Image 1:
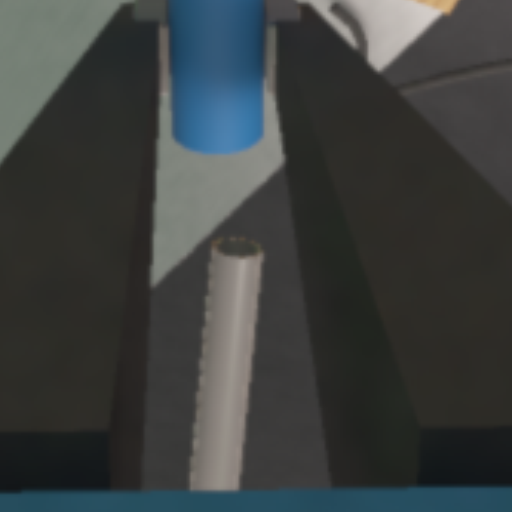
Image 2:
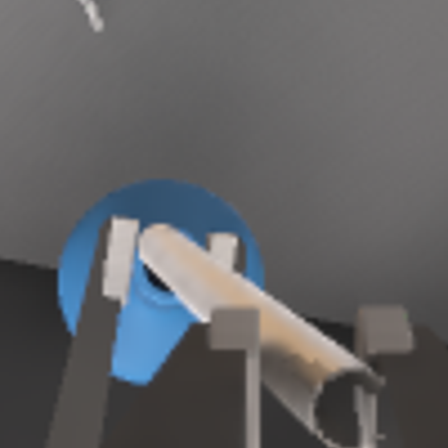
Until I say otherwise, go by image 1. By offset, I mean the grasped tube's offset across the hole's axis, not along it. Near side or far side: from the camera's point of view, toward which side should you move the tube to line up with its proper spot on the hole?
Near side
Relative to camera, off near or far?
Far
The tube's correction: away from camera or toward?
Toward the camera.
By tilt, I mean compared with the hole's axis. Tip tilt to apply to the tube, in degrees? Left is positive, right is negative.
+6°
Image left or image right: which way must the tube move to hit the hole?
Image left
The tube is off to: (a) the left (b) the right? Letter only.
b
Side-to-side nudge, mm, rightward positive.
-2.9 mm
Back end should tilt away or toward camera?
away
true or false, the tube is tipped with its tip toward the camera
false
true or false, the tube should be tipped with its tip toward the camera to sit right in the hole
true
